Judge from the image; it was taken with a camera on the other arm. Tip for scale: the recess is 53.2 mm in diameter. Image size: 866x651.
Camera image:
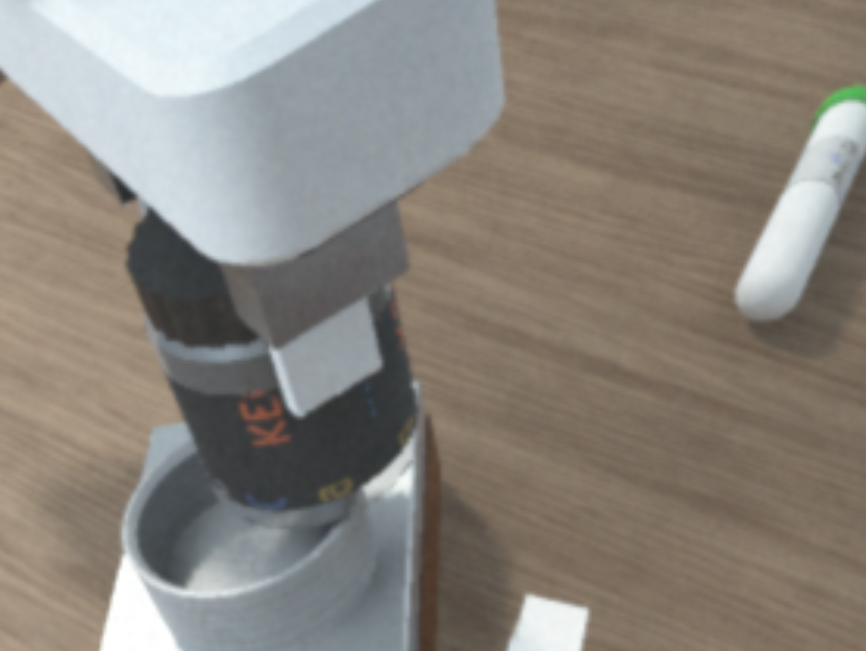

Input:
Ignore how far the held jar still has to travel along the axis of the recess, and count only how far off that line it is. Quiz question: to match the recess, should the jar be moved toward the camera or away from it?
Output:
Toward it
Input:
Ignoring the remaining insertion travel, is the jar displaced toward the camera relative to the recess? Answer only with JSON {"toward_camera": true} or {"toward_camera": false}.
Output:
{"toward_camera": false}
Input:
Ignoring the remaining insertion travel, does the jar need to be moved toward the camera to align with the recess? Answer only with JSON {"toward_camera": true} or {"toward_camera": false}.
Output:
{"toward_camera": true}
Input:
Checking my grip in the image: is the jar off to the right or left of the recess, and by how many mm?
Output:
Right, 21.4 mm
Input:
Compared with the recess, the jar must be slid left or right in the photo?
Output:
Left
